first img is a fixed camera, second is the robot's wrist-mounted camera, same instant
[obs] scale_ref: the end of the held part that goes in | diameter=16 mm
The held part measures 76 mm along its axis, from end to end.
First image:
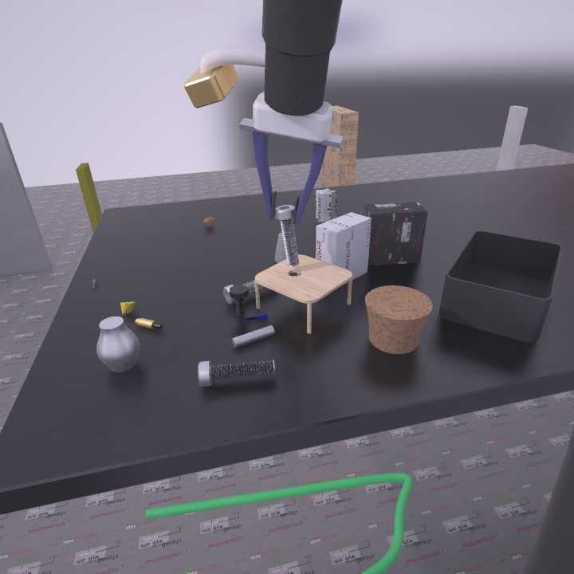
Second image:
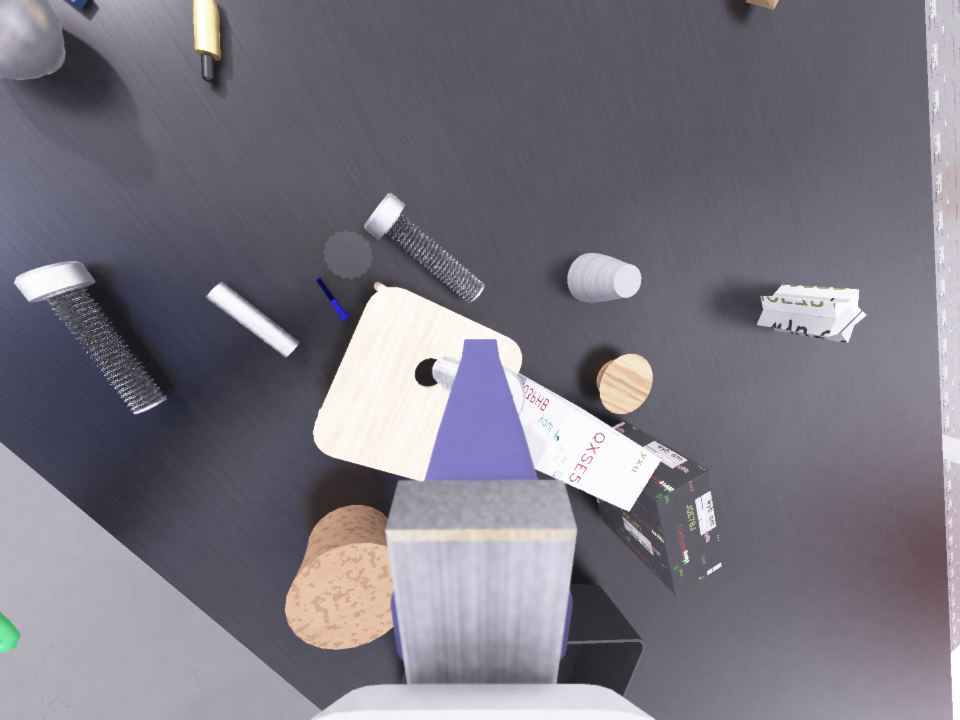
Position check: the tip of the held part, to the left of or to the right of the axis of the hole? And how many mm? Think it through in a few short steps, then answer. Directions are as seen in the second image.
Tip at (446, 370), hole at (430, 373)
Gap along the axis ≈ 8.5 mm
Pushed straight in, it lands at (442, 366)
Its miss has a component of 12.8 px to the right
Scale that way ≈ 1.79 px/mm
Offset = 12.8 / 1.79 = 7.2 mm
=> right, 7.2 mm
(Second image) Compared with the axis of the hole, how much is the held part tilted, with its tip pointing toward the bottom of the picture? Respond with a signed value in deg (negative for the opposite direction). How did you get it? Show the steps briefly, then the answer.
Tip at (446, 370)
10 mm back along its center line: (451, 373)
If it were straight, that would be at (451, 375)
The difference has a component of 2.4 px toward the top of the picture
At about 1.88 px/mm, that's 2.4 / 1.88 = 1.3 mm
Its rear end leans asin(1.3 / 10) = 7° that way, so its tip points toward the bottom of the picture
=> 7
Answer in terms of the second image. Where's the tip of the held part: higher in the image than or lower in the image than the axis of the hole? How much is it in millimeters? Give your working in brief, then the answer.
Tip at (446, 370), hole at (430, 373)
Gap along the axis ≈ 8.5 mm
Pushed straight in, it lands at (442, 366)
Its miss has a component of 5.9 px toward the top of the picture
Scale that way ≈ 1.75 px/mm
Offset = 5.9 / 1.75 = 3.4 mm
=> higher, 3.4 mm
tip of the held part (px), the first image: (293, 264)
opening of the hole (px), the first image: (294, 273)
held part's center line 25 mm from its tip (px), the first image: (290, 246)
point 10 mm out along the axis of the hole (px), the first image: (294, 266)
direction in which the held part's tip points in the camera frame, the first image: [0.15, 0.87, 0.47]
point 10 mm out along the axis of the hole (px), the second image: (434, 378)
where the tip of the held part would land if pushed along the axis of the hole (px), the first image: (293, 270)
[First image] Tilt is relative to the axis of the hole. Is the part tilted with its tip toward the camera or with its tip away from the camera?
It's tilted 2° with its tip toward the camera.
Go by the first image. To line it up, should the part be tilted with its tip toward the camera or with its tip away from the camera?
Tilt it 2° with its tip away from the camera.
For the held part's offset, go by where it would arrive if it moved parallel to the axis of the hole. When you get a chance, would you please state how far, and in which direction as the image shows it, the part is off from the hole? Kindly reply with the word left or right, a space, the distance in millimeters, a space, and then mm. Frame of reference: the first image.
left 1.4 mm
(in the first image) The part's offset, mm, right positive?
-1.4 mm
